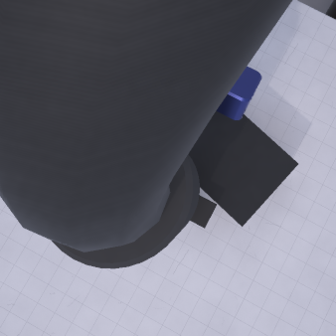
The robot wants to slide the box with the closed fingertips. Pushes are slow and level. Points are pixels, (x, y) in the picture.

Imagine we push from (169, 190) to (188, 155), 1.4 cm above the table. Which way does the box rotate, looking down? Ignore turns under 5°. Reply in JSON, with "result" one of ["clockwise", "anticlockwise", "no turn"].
{"result": "clockwise"}
